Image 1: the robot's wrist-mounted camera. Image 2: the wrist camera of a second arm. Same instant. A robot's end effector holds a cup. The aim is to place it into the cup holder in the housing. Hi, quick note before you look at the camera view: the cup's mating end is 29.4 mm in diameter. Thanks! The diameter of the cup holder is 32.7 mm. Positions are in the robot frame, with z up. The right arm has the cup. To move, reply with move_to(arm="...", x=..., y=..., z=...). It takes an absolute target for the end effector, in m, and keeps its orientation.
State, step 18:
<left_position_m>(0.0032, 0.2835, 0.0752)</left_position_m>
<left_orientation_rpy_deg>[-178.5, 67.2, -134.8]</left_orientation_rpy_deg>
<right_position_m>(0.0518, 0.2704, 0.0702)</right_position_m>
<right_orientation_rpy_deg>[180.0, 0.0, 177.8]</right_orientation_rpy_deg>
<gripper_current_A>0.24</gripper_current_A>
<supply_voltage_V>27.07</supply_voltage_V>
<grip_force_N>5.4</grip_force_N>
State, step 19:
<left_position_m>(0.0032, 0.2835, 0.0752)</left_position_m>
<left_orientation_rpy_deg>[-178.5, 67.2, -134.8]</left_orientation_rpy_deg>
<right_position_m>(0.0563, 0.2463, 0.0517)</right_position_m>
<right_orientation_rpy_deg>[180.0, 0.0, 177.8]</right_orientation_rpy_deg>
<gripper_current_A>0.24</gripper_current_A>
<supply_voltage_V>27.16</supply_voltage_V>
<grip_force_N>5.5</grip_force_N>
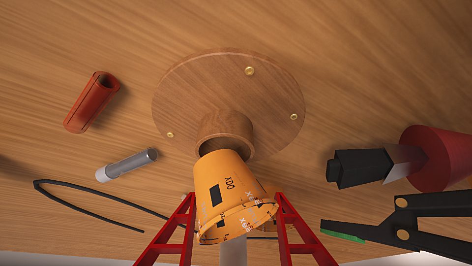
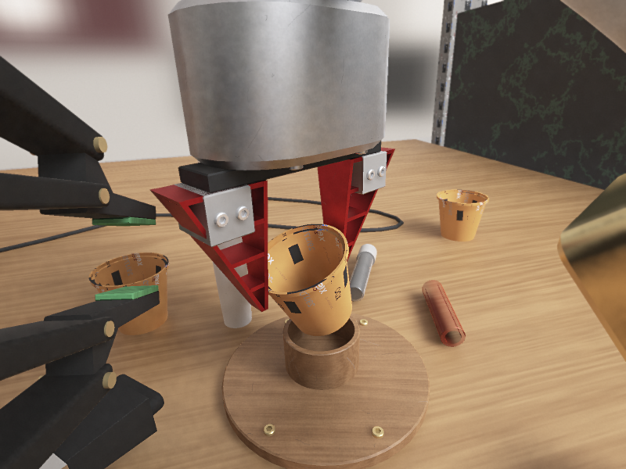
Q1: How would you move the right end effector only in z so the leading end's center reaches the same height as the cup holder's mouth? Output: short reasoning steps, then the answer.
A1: Now at (0.0563, 0.2463, 0.0517)
Move by (0.0000, 0.0000, -0.0062)
x: 0.0563 + 0.0000 = 0.0563
y: 0.2463 + 0.0000 = 0.2463
z: 0.0517 - 0.0062 = 0.0455
=> move_to(arm="right", x=0.0563, y=0.2463, z=0.0455)
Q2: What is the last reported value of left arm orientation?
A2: [-178.5, 67.2, -134.8]
